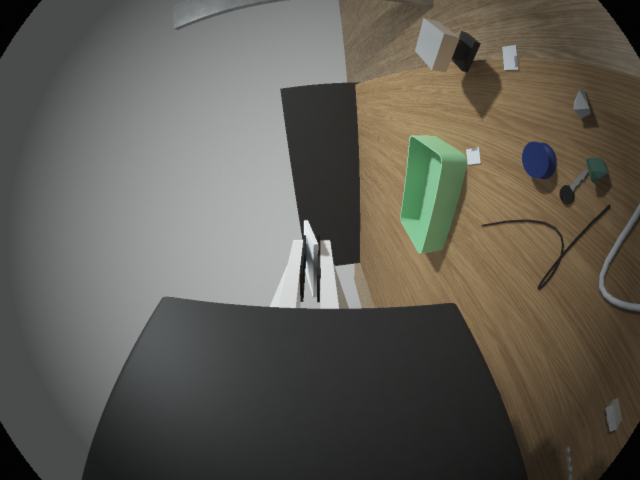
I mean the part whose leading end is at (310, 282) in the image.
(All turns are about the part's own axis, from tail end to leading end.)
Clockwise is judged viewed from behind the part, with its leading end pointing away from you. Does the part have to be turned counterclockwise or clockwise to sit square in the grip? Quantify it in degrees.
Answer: 12.9 degrees clockwise
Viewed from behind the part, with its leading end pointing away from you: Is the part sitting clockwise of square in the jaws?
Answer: No
